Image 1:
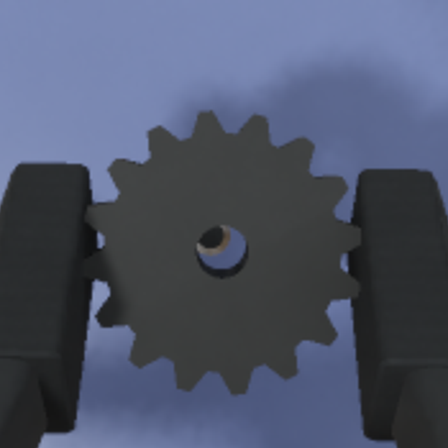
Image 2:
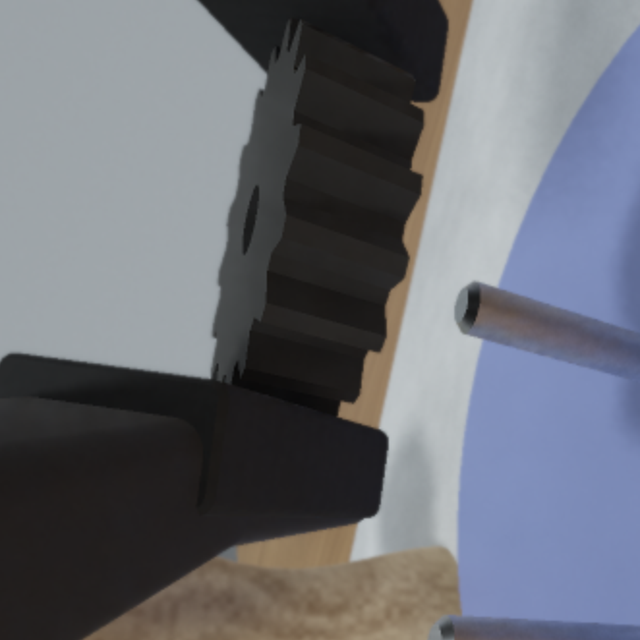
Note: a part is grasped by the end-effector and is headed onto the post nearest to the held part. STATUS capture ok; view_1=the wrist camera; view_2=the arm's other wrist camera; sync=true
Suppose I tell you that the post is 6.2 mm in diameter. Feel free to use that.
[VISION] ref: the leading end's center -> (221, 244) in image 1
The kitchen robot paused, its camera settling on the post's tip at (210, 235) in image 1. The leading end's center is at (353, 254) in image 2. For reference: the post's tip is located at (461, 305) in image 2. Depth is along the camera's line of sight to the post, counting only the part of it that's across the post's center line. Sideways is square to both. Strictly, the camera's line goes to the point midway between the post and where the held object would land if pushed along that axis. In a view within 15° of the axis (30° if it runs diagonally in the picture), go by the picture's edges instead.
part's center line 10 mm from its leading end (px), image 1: (222, 252)
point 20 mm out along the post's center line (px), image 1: (208, 240)
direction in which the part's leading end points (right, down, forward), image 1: [0.00, 0.04, 1.00]
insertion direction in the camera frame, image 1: [0.01, 0.09, 1.00]
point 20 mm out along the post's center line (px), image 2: (277, 250)
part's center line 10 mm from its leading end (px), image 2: (252, 220)
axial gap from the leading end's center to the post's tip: 13 mm
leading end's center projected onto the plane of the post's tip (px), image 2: (466, 289)
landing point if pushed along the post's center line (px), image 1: (221, 241)
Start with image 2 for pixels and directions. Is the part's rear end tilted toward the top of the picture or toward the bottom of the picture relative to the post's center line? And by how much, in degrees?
up, 1°
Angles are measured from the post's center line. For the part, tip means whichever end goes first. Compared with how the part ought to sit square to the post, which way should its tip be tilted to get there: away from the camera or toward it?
Toward it
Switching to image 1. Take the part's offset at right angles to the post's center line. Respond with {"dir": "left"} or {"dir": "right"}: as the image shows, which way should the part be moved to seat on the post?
{"dir": "left"}
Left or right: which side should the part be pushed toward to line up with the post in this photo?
left
